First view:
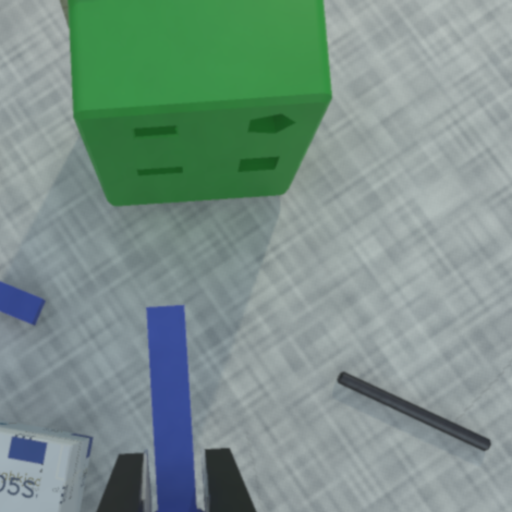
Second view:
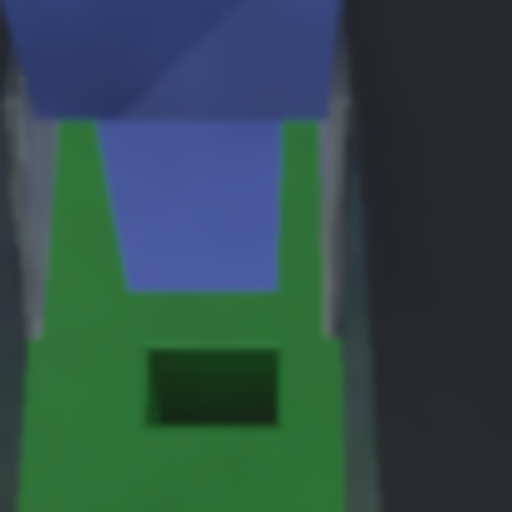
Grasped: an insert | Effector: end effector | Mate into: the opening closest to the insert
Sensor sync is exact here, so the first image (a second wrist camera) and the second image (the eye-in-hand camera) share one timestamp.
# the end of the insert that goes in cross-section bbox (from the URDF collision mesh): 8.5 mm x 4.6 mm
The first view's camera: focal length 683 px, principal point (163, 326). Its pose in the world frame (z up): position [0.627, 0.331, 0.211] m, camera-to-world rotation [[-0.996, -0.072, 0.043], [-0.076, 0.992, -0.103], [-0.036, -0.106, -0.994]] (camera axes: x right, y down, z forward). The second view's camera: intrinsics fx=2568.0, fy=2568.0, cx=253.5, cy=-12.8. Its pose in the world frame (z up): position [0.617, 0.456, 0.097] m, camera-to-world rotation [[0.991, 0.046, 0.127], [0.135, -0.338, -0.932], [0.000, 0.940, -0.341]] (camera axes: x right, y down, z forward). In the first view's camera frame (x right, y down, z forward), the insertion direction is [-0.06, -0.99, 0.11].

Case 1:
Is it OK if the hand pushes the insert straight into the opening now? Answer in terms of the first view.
Yes. It's lined up and straight, so guide it straight in.
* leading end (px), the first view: (165, 307)
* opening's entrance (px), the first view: (155, 132)
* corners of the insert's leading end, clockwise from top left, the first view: (146, 307), (184, 304), (184, 307), (147, 309)
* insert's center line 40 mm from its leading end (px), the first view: (176, 489)
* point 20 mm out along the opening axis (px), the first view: (160, 217)
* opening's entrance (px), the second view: (212, 385)
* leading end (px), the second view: (202, 252)
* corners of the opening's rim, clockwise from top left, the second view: (147, 345), (278, 345), (278, 424), (145, 424)
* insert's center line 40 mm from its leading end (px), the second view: (185, 29)
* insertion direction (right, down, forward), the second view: [0.00, 0.34, 0.94]
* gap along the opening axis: 40.6 mm
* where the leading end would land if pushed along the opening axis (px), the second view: (213, 388)
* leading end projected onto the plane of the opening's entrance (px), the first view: (155, 132)
